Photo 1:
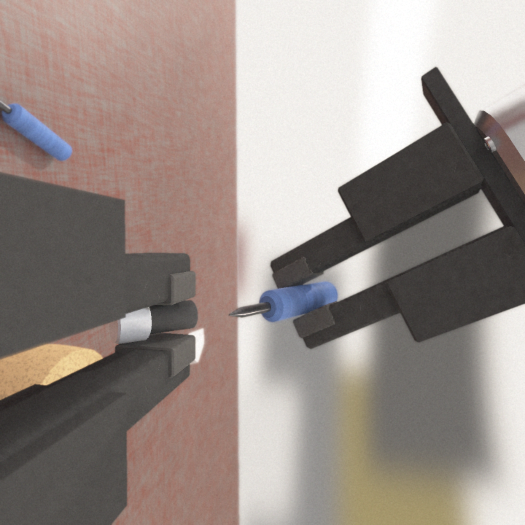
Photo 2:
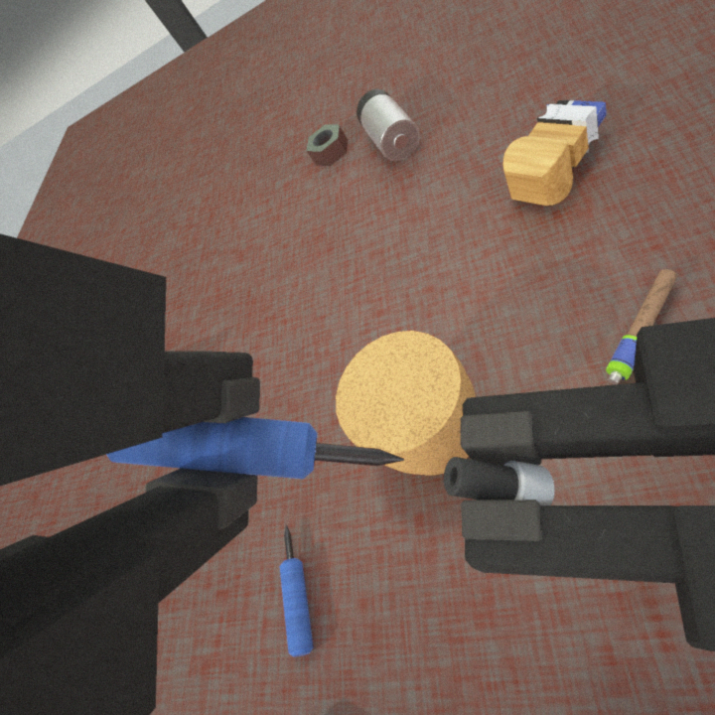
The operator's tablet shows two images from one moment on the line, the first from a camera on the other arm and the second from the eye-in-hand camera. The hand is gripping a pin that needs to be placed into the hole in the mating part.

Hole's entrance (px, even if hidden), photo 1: (192, 314)
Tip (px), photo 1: (229, 314)
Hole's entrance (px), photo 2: (451, 475)
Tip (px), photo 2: (403, 459)
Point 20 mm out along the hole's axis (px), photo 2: (370, 462)
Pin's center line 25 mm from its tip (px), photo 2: (292, 449)
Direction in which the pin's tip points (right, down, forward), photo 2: [0.99, 0.10, 0.05]
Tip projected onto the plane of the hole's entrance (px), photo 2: (454, 468)
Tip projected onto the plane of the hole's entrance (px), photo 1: (194, 319)
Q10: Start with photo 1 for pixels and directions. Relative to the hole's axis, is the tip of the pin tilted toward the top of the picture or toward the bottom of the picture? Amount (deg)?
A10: 4° down
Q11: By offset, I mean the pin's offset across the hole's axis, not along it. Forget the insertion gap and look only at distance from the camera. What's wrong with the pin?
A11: Too close to the camera.
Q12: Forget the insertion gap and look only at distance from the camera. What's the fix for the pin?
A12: Move it away from the camera.
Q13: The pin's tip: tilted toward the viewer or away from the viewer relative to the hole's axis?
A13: Toward
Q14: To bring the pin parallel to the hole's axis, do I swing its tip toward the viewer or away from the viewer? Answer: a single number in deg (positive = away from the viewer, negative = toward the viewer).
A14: 13
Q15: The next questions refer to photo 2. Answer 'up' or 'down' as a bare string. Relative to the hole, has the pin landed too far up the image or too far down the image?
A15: up
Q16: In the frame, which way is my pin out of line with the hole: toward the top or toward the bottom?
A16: top
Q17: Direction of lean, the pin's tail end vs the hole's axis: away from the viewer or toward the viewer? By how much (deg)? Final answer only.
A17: 12° away
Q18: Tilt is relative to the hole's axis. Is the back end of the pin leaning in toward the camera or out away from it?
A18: away
